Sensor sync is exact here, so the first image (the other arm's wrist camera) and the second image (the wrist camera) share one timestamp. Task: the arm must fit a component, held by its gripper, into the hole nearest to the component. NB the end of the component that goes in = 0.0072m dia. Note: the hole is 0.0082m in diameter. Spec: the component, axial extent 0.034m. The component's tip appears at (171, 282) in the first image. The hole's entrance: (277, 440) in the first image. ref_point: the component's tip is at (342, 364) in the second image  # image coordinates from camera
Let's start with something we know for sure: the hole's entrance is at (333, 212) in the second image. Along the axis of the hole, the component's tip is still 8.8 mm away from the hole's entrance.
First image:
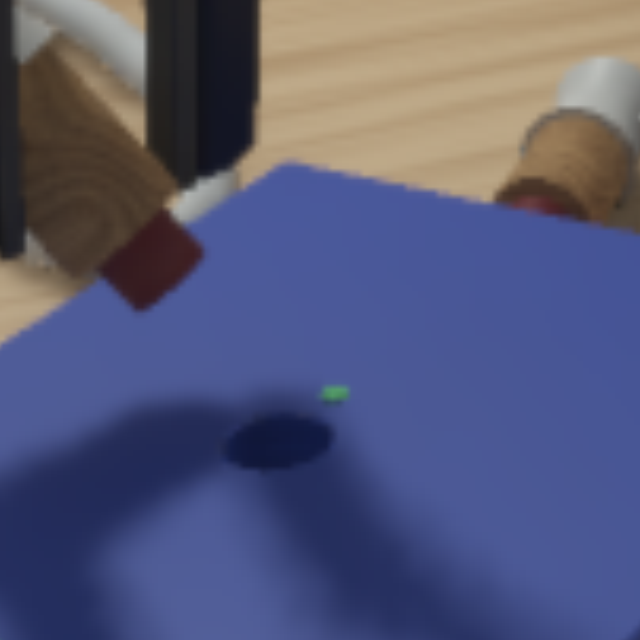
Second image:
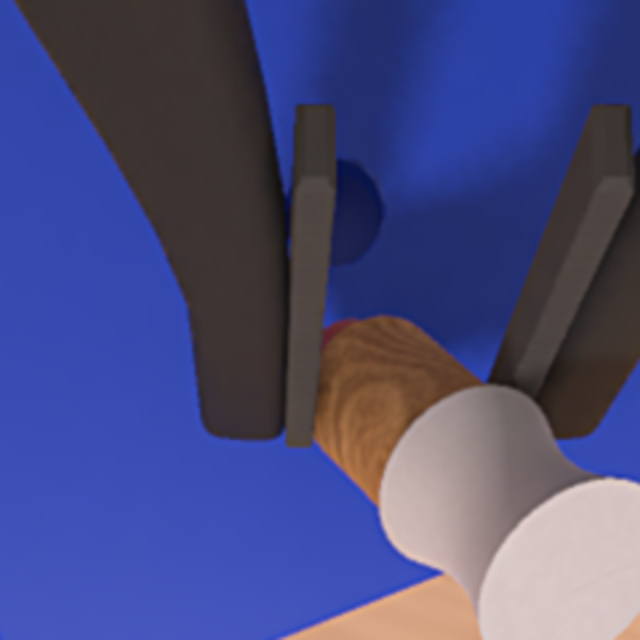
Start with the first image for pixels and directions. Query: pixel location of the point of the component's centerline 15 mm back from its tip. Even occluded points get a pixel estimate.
(40, 138)
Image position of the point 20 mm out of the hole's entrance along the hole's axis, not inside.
(242, 200)
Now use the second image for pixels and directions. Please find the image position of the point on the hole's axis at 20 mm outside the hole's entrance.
(336, 142)
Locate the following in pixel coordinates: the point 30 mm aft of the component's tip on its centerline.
(541, 549)
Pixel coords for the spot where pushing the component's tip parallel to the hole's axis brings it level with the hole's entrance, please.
(340, 375)
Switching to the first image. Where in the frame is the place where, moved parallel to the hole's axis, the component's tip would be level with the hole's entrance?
(187, 382)
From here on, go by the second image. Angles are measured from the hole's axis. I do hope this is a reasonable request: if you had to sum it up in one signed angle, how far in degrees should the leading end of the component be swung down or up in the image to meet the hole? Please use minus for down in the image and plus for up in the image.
-26°
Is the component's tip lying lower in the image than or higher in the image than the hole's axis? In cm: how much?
lower, 1.28 cm
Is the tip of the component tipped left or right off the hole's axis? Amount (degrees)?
left, 23 deg
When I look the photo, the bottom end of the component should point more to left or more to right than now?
right
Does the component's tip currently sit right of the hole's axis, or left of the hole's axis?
right
